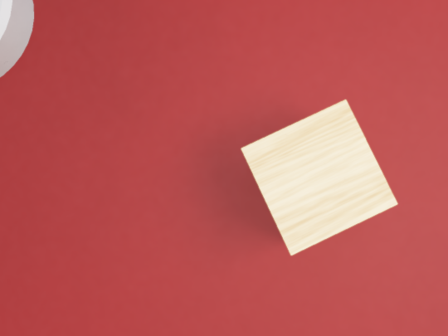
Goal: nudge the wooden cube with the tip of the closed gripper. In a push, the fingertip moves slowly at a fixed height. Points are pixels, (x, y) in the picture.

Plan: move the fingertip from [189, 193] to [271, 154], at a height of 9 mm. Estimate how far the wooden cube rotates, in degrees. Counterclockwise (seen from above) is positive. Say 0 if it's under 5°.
-33
